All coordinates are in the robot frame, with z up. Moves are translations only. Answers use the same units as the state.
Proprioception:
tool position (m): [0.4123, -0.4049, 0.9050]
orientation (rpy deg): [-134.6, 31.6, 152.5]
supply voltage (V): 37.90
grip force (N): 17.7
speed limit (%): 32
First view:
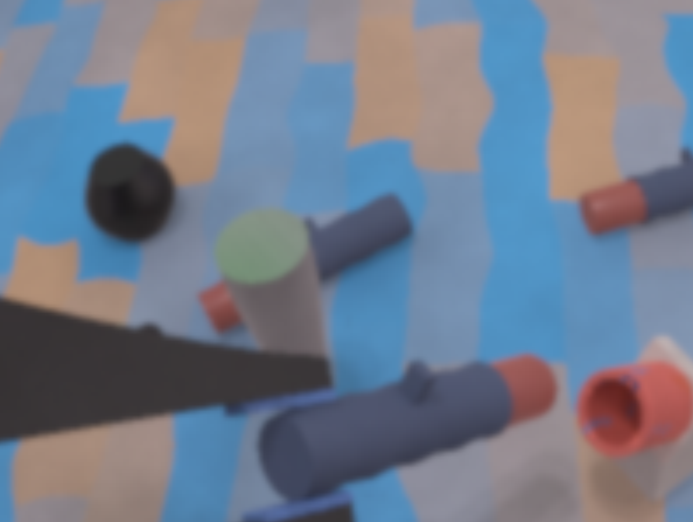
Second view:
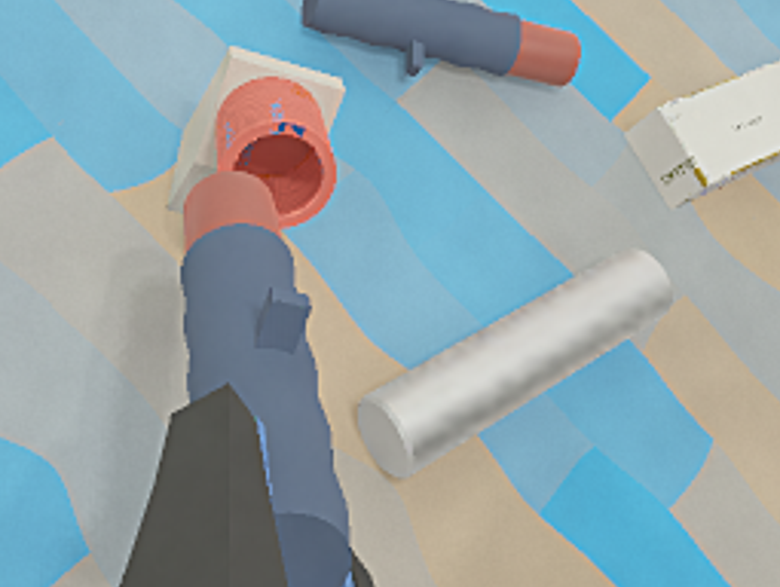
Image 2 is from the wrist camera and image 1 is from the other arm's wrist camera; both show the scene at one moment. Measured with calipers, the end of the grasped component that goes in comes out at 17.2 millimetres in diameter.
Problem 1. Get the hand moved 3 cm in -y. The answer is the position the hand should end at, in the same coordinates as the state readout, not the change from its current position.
[0.4123, -0.4349, 0.9050]
